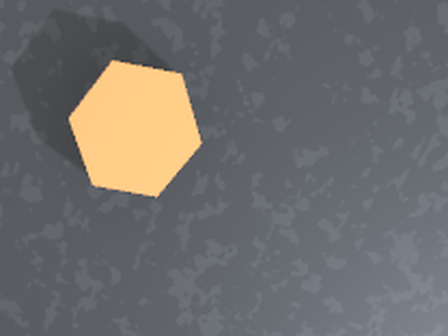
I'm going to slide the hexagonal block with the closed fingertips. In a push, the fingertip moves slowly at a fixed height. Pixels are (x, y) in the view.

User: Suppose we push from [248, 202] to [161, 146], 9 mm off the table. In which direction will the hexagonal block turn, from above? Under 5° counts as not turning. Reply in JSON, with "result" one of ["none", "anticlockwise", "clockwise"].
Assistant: {"result": "none"}
